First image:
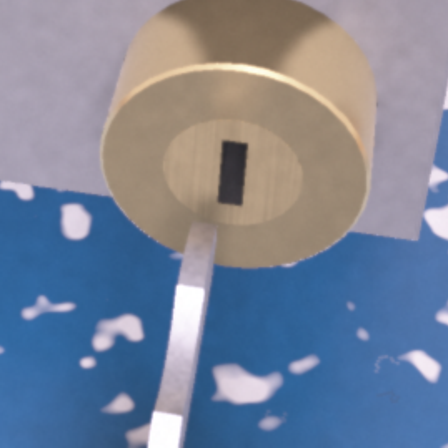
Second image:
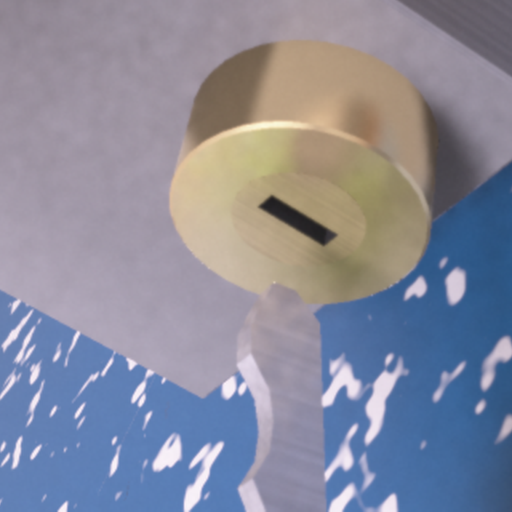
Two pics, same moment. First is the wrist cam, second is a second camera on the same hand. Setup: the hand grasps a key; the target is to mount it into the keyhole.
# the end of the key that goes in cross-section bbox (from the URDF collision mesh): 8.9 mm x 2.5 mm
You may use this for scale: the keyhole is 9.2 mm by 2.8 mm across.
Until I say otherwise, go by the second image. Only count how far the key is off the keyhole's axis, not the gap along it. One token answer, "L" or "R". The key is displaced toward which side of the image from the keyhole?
L
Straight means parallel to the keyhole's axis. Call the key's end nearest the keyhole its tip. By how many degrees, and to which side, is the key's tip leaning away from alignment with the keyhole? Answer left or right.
9 degrees, left
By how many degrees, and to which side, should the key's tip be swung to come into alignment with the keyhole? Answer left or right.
9 degrees, right
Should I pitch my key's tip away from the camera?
Yes.
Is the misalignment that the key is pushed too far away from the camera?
Yes
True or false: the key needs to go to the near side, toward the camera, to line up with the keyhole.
True
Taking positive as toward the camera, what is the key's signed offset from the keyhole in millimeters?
-1.6 mm
